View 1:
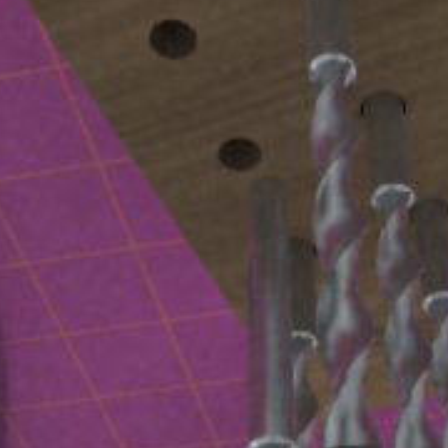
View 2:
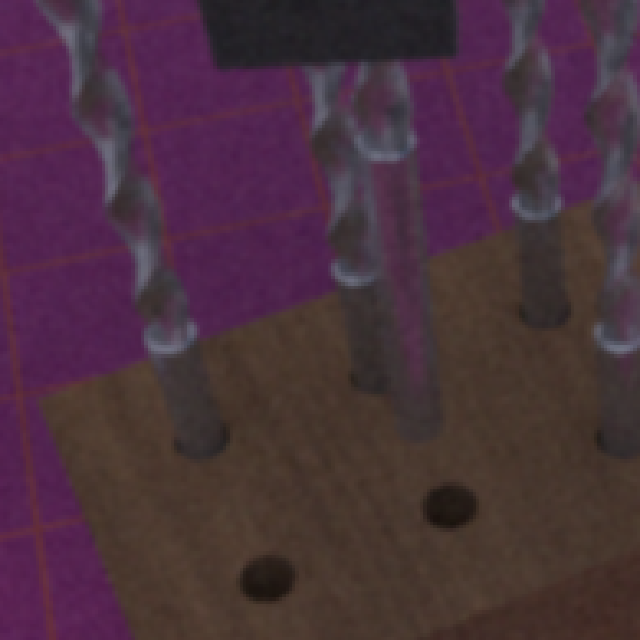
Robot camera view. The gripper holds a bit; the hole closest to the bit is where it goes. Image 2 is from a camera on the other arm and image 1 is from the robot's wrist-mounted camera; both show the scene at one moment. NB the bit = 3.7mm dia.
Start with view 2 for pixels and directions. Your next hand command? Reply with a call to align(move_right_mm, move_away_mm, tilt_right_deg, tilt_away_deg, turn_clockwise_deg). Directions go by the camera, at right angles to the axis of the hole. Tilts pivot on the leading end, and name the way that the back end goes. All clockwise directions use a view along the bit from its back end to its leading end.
align(1.3, -2.8, -2, -1, 0)
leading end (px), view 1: (266, 188)
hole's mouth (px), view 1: (240, 154)
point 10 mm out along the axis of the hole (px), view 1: (237, 225)
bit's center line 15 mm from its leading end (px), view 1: (269, 311)
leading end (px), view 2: (419, 426)
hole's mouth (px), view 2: (449, 506)
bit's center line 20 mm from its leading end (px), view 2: (397, 237)
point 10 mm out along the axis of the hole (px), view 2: (437, 426)
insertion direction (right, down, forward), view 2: [0.00, 0.57, 0.82]
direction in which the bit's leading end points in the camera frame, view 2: [-0.02, 0.59, 0.81]
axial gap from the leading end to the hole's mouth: 6.7 mm
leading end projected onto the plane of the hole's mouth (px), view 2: (428, 479)
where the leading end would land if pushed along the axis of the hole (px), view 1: (267, 142)
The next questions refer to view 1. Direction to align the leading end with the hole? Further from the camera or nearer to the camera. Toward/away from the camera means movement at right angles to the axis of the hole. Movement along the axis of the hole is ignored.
further
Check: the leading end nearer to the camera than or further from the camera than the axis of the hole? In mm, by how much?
1.7 mm nearer
